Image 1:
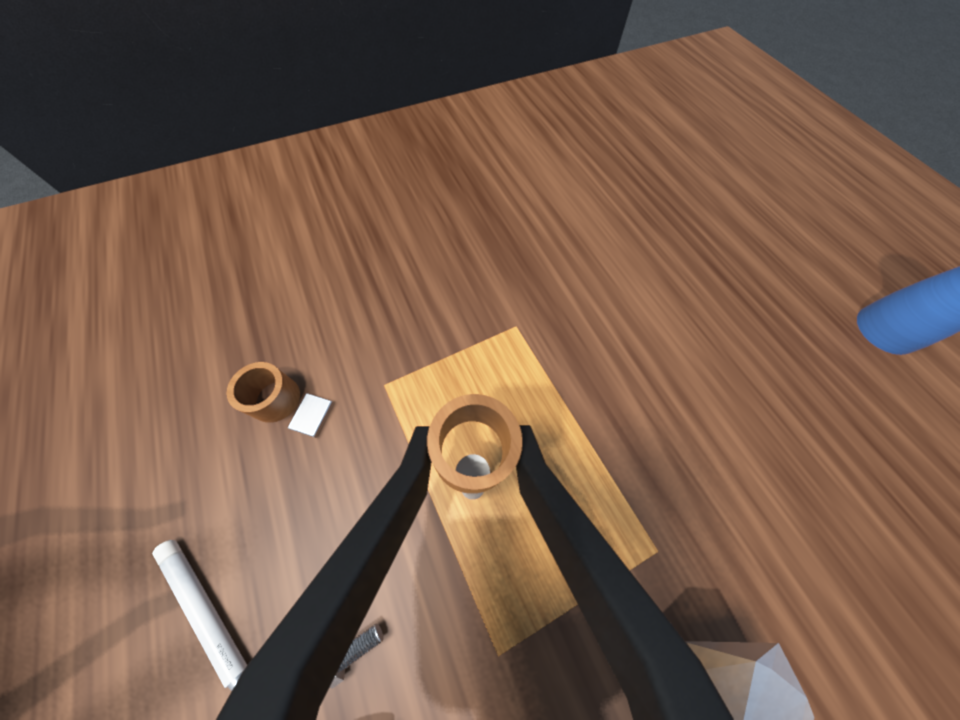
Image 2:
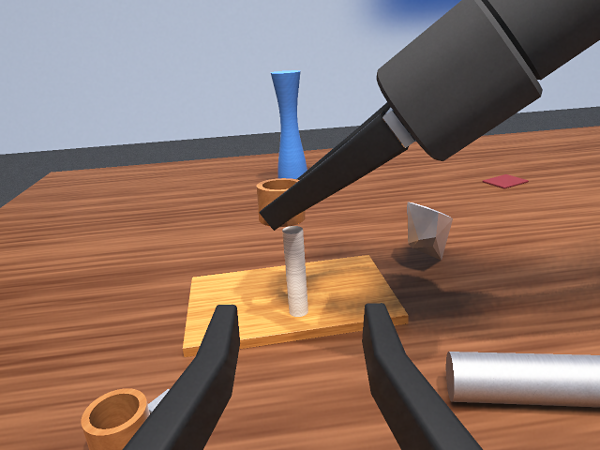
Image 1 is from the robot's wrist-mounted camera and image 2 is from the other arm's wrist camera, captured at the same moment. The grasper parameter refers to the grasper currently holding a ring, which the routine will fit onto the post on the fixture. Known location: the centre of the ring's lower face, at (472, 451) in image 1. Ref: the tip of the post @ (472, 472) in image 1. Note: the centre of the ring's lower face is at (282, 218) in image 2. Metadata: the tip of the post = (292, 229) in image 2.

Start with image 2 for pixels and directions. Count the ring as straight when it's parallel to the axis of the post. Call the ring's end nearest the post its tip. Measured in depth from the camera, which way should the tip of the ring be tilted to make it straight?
Away from the camera
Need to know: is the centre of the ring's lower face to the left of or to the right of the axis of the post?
Left
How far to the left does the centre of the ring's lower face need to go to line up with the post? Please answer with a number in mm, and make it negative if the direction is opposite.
-5.9
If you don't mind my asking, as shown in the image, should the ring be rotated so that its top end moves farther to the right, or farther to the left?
Its top end should move 2° farther to the left.
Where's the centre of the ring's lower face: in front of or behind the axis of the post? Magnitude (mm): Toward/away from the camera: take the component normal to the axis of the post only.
2.2 mm behind
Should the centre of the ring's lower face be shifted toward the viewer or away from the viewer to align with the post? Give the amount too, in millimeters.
2.2 mm toward
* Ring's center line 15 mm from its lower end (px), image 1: (474, 443)
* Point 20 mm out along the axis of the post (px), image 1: (472, 463)
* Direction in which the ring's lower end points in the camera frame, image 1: [-0.06, 0.40, 0.91]
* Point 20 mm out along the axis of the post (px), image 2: (290, 199)
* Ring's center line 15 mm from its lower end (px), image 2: (280, 195)
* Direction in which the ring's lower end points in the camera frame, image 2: [0.03, 0.94, 0.34]
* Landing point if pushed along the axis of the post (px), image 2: (283, 229)
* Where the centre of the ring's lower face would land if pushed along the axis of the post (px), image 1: (472, 454)
